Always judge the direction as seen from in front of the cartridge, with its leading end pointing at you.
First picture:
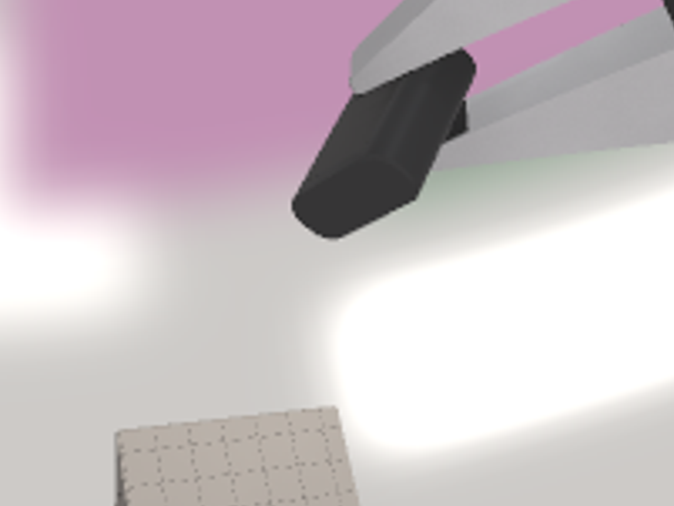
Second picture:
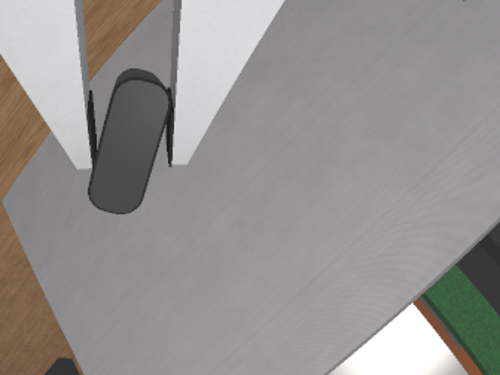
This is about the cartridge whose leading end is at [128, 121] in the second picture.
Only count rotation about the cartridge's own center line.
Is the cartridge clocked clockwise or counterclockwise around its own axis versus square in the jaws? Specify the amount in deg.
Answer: counterclockwise, 17°

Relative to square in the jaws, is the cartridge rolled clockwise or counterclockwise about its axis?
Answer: counterclockwise
